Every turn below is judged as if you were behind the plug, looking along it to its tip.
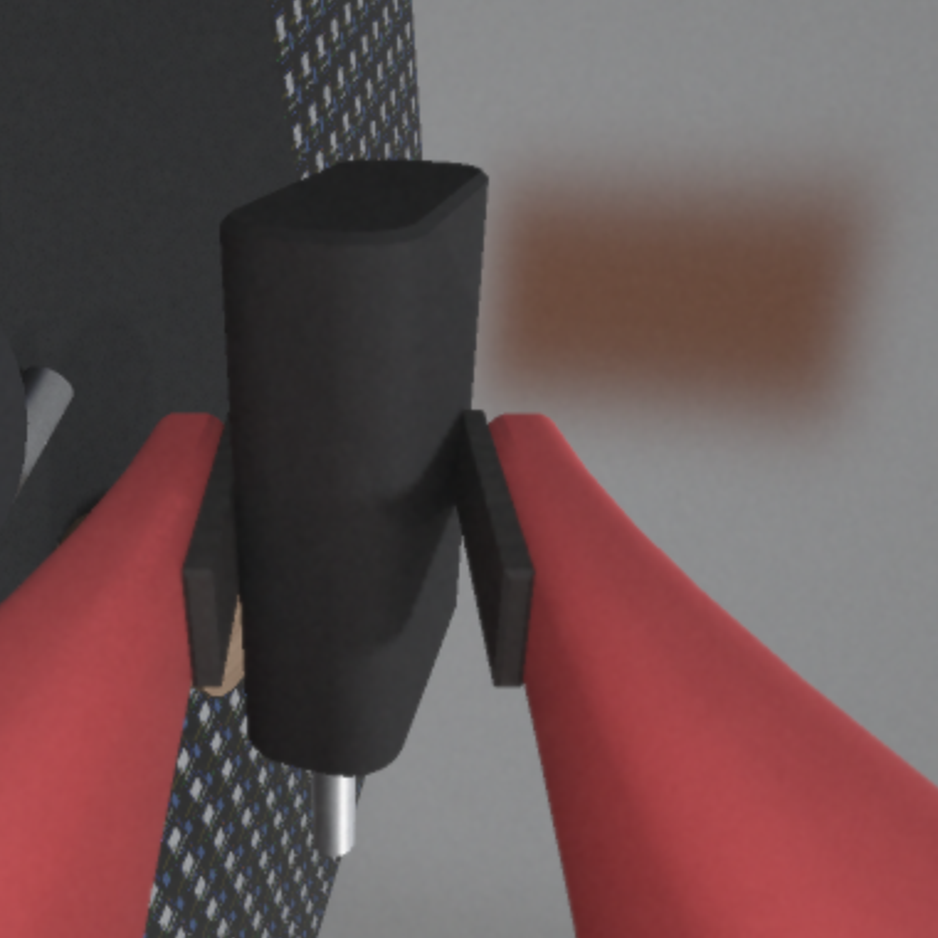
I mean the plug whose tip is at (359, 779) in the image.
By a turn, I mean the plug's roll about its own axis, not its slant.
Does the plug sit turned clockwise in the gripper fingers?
yes
